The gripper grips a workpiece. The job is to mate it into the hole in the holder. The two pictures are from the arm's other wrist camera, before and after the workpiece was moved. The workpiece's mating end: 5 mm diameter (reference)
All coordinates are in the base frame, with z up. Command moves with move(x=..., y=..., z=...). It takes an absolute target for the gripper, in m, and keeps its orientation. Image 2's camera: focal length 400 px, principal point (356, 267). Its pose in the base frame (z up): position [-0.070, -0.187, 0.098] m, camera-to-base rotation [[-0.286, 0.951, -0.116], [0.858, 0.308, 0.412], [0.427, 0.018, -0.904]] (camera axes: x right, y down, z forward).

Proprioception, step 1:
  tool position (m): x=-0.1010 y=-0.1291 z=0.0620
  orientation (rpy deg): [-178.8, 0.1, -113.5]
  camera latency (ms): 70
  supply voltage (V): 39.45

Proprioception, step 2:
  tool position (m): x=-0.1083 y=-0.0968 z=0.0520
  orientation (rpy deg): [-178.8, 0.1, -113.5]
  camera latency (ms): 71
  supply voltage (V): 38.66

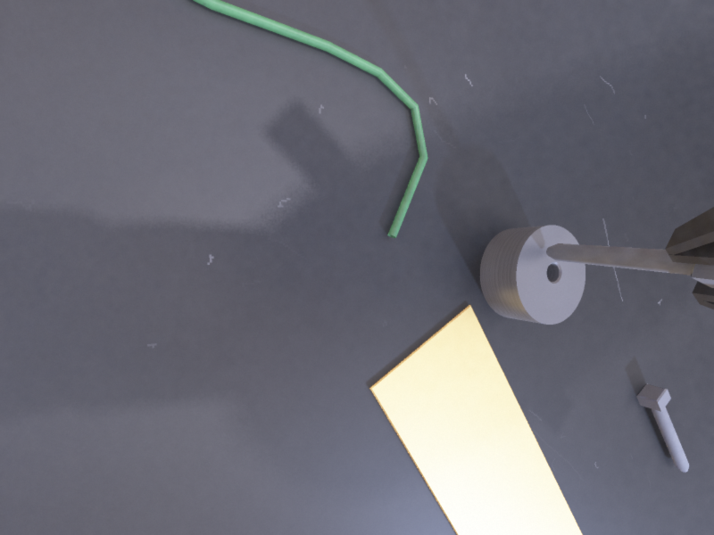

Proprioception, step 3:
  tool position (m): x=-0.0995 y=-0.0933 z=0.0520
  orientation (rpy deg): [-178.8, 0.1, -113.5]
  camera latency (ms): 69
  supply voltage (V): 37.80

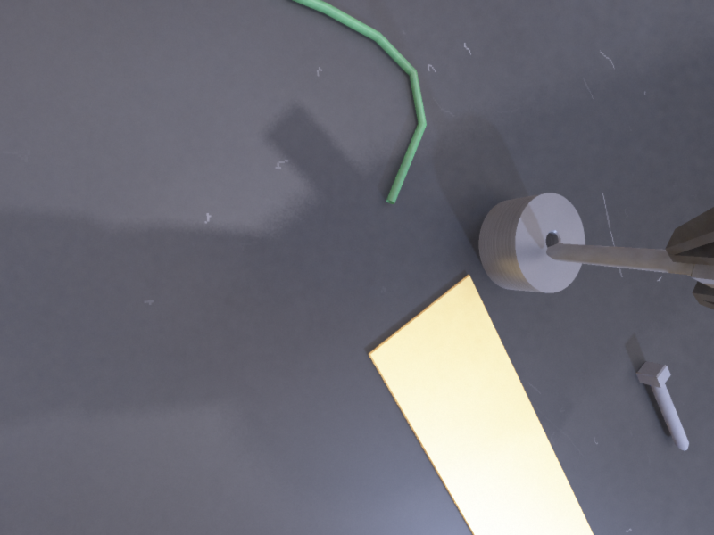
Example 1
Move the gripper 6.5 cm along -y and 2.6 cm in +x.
move(x=-0.0735, y=-0.1583, z=0.0520)
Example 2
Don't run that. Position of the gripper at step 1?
x=-0.1010 y=-0.1291 z=0.0620
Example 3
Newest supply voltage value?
37.80 V
